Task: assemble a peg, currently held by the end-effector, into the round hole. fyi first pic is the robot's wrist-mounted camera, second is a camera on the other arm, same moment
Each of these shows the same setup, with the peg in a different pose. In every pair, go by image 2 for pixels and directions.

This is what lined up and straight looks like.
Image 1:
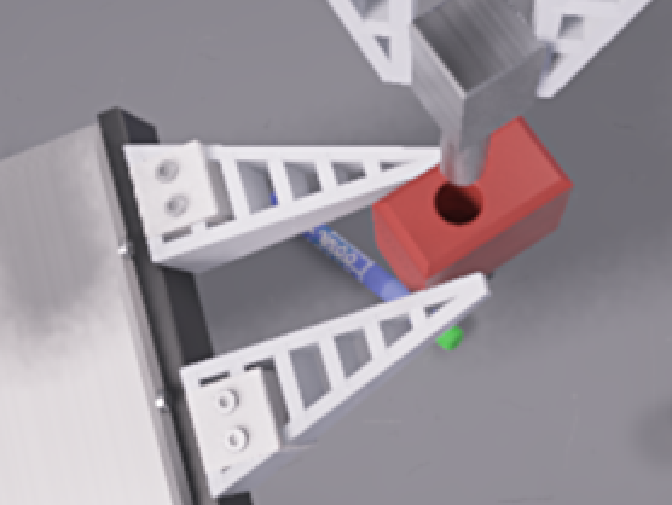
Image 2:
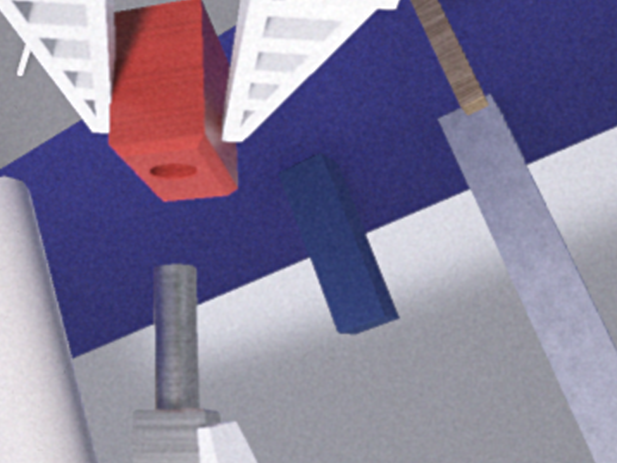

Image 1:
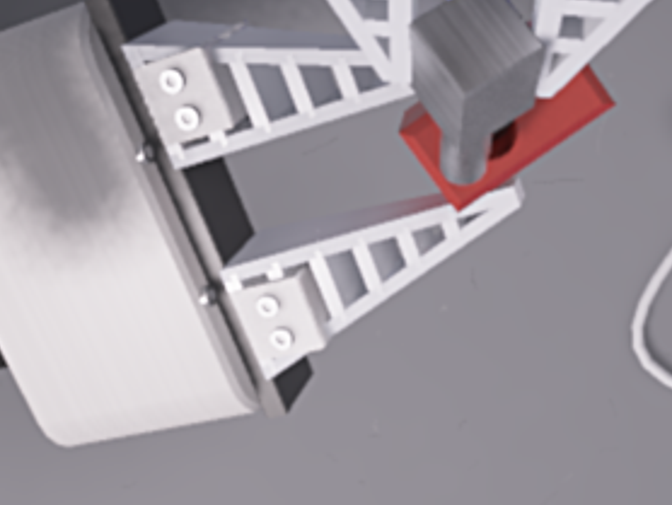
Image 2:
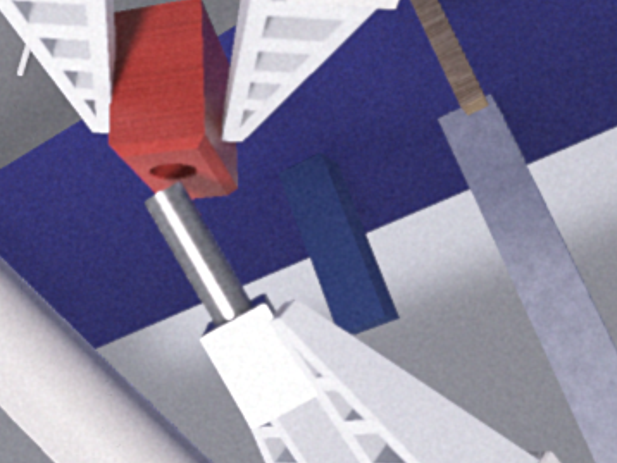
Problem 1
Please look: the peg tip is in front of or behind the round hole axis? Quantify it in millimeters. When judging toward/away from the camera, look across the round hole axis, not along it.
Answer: In front, 6.6 mm

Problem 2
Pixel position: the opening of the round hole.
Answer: (173, 172)

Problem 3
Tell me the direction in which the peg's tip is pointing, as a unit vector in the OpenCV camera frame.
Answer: [-0.50, -0.87, 0.02]
